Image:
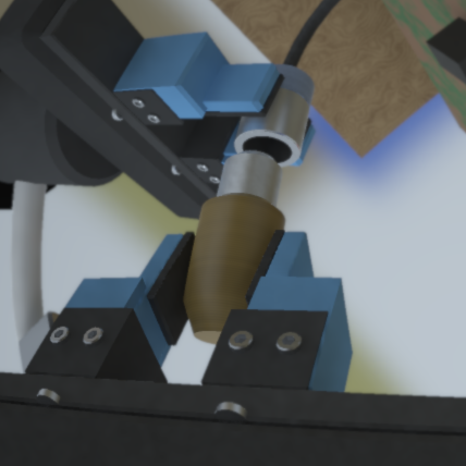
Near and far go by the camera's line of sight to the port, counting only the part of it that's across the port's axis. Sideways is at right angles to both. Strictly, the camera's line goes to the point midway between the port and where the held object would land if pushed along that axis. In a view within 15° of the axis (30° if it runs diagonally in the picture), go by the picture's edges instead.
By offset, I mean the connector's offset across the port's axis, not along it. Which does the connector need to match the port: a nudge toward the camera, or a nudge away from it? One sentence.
It needs a nudge away from the camera.
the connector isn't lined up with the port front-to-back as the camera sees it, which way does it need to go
back, away from the camera
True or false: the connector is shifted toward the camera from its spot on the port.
True
